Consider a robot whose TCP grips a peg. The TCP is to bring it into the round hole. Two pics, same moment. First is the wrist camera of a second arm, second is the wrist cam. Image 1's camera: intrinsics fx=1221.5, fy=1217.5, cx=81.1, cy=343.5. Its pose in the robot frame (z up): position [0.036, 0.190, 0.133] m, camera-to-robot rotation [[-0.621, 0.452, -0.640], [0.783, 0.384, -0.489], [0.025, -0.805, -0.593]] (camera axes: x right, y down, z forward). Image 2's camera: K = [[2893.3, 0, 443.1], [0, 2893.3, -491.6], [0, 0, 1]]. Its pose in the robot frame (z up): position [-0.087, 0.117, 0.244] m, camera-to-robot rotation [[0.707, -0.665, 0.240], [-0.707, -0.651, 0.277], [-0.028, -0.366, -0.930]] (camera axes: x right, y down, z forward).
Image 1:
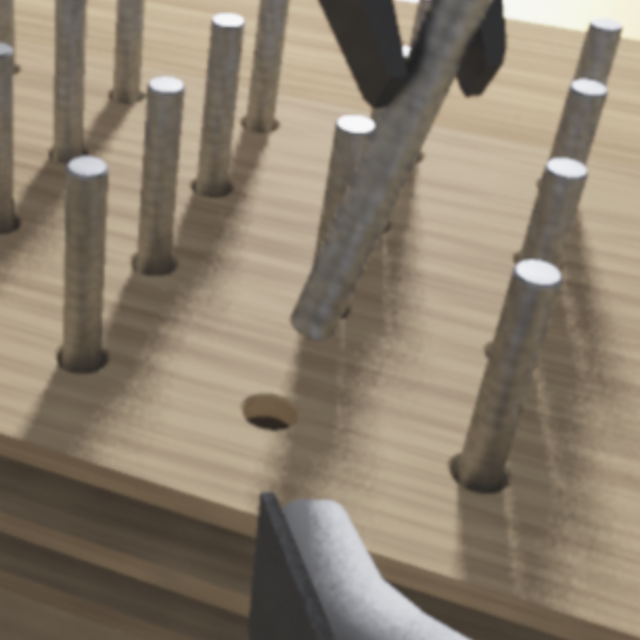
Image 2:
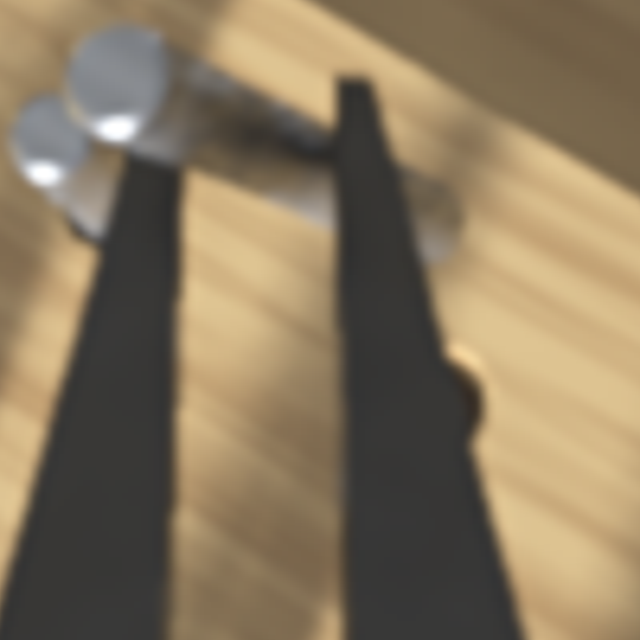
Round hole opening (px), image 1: (269, 411)
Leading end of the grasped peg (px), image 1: (310, 329)
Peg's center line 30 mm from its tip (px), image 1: (416, 97)
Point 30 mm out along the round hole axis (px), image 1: (299, 217)
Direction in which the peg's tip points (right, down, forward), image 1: [-0.26, 0.80, 0.55]
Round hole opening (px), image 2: (436, 402)
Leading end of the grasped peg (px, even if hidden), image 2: (427, 222)
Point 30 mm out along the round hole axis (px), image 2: (422, 364)
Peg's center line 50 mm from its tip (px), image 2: (155, 96)
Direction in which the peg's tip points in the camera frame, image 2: [0.27, 0.35, 0.90]
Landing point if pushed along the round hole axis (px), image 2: (437, 261)
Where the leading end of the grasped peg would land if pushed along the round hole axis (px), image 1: (288, 460)
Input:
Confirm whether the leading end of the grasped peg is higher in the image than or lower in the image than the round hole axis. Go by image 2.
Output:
Higher
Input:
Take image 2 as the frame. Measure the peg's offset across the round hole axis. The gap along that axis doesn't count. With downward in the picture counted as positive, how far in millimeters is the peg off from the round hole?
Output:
-9.8 mm
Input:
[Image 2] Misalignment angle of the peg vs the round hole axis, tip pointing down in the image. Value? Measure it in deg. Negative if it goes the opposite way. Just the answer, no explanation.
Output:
0
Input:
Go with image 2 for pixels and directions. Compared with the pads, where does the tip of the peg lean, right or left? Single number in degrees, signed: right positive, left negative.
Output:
19
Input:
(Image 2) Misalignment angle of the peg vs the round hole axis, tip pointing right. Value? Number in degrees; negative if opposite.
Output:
14
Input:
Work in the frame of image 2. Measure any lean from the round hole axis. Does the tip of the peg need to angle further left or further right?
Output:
Further left
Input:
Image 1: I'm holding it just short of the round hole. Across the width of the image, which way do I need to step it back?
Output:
To the left.
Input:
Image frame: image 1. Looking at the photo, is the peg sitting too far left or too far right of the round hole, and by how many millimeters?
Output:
Too far right, 3.3 mm
